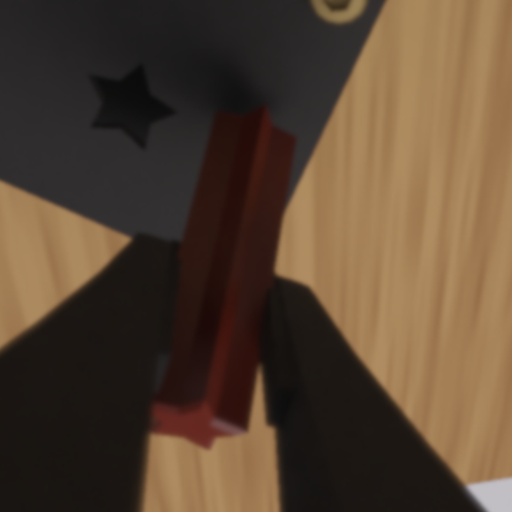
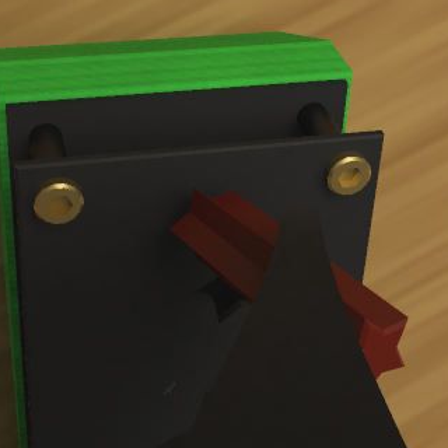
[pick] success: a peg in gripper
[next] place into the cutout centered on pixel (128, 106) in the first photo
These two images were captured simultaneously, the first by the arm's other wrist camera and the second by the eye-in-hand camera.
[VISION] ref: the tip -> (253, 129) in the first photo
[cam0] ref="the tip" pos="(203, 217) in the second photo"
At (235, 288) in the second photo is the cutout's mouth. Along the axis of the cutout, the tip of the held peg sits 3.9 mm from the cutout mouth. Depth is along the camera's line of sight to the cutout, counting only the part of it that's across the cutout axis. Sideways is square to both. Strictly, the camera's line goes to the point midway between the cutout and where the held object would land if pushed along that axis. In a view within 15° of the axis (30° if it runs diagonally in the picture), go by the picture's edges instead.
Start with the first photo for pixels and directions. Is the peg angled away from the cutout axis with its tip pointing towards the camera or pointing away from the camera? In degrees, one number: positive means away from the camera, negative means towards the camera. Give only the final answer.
-16

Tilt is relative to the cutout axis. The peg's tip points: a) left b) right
a

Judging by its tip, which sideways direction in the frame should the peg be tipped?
Right

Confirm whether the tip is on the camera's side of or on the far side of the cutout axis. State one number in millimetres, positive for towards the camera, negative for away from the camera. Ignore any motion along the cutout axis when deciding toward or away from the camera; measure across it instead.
9

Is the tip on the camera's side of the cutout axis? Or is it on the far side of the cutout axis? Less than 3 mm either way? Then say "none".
camera's side

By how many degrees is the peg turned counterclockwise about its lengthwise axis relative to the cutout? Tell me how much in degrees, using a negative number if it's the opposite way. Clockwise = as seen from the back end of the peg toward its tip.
0

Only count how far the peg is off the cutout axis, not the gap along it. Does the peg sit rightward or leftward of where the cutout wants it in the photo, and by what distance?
Rightward, 16 mm

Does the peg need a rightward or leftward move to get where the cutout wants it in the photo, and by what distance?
Leftward, 16 mm

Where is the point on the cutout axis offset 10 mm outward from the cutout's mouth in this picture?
(102, 141)

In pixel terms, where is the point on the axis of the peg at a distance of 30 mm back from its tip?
(207, 341)

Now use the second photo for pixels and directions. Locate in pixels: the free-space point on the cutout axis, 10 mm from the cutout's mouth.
(252, 331)

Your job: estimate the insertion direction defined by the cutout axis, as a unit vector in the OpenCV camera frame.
[-0.25, -0.51, 0.82]

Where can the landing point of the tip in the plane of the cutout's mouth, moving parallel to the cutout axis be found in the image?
(197, 202)

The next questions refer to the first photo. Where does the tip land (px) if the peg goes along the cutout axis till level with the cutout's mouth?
(259, 115)
